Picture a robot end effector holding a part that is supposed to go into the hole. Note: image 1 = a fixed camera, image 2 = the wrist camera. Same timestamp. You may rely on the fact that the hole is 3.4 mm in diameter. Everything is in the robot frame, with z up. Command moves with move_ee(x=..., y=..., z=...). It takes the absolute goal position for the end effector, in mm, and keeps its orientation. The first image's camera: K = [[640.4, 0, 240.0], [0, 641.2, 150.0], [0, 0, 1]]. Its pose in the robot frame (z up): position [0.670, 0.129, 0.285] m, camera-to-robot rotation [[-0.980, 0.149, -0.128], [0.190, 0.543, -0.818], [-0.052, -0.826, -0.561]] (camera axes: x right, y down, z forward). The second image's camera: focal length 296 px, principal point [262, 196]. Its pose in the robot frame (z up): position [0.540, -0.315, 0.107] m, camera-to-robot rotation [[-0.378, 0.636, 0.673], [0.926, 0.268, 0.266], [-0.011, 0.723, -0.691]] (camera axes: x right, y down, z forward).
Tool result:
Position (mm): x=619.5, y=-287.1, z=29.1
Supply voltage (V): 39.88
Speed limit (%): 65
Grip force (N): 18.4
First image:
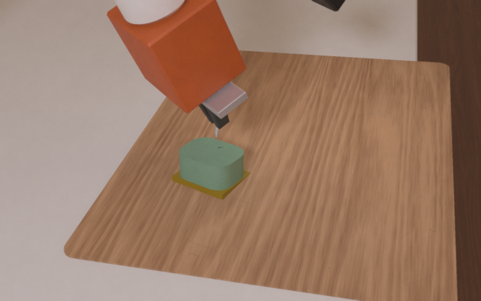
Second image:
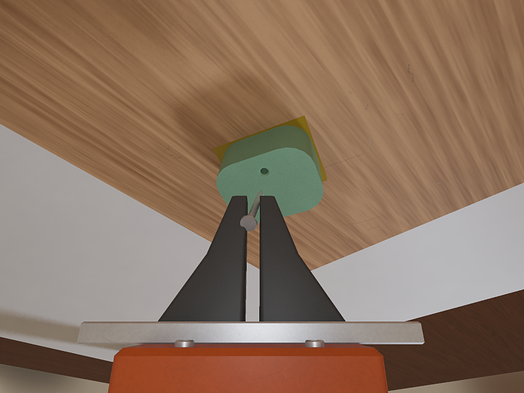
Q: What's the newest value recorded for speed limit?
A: 65%
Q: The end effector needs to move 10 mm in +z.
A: move_ee(x=619.5, y=-287.1, z=39.1)
